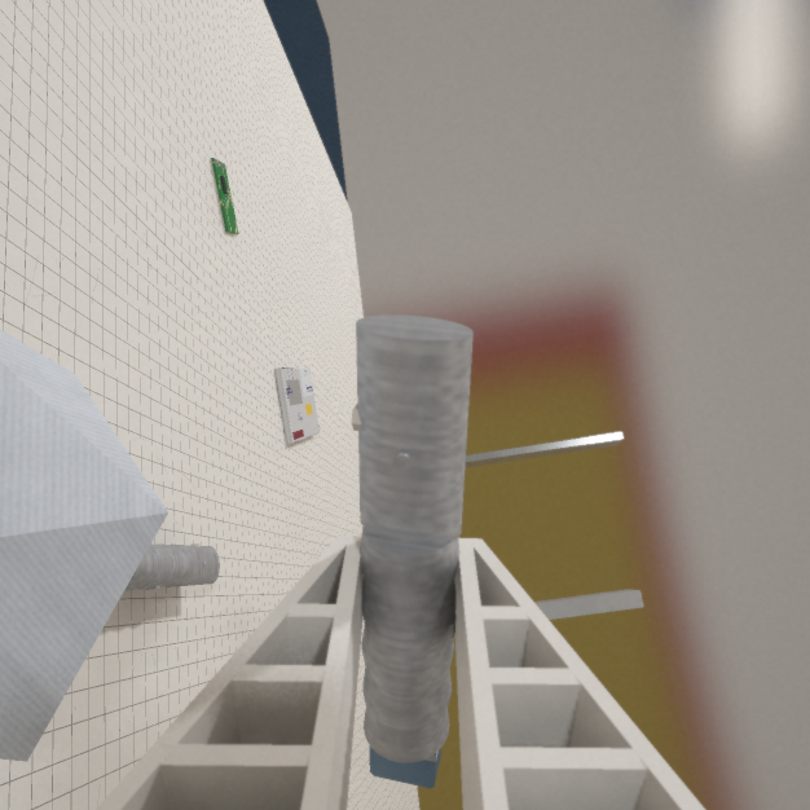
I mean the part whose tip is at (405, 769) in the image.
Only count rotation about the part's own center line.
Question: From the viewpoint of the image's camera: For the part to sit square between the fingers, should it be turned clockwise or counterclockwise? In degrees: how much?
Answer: 13° counterclockwise
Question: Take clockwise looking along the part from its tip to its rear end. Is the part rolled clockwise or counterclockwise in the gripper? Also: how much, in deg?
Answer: 13° counterclockwise
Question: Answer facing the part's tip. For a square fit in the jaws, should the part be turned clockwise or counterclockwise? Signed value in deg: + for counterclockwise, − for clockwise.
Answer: -13
